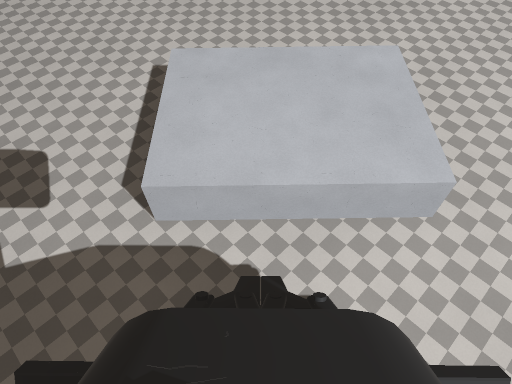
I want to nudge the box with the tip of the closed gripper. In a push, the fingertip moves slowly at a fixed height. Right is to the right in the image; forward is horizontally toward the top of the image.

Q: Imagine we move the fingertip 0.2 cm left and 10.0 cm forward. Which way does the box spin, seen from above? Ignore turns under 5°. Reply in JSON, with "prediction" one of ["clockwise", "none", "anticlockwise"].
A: {"prediction": "clockwise"}

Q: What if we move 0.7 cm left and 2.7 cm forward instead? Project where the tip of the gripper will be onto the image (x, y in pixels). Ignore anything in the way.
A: (245, 238)

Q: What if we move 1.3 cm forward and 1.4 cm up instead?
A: (260, 253)

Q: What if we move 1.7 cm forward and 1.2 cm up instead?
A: (260, 246)
